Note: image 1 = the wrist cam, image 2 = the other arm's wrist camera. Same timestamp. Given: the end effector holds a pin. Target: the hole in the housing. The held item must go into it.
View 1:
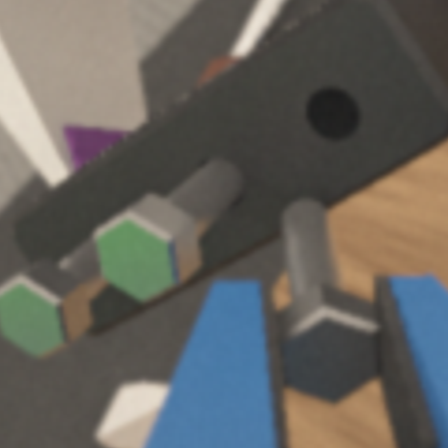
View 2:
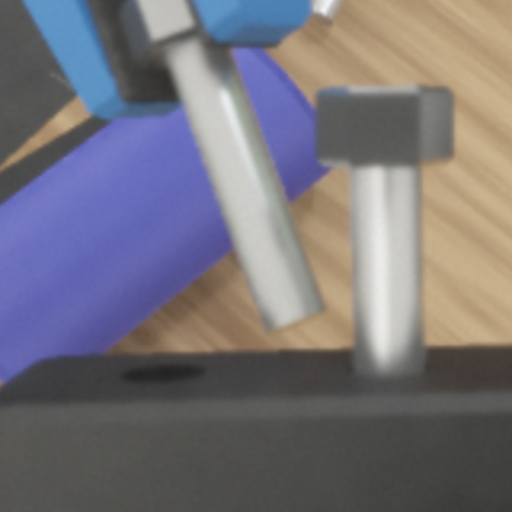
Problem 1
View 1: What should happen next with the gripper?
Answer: Swing the pin's back end 24° left, pivoting on its tip. Move the pin 2 mm right and 12 mm up in the image. Then guide it straight in.
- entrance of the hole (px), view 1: (332, 114)
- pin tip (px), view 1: (305, 222)
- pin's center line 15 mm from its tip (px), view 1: (316, 283)
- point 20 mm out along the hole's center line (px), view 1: (263, 184)
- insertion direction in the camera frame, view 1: [0.39, -0.20, 0.90]
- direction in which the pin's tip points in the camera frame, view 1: [-0.02, -0.19, 0.98]
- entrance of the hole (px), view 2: (163, 373)
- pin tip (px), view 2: (297, 323)
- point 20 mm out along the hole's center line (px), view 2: (154, 99)
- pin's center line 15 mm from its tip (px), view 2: (234, 151)
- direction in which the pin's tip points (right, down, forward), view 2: [0.36, 0.92, -0.14]
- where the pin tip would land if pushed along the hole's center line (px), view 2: (298, 348)
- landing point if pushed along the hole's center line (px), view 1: (311, 214)

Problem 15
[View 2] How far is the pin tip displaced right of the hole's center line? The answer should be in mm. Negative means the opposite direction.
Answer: 10

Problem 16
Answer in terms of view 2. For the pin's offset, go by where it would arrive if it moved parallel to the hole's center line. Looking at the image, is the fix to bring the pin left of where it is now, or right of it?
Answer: The fix is to bring it left.
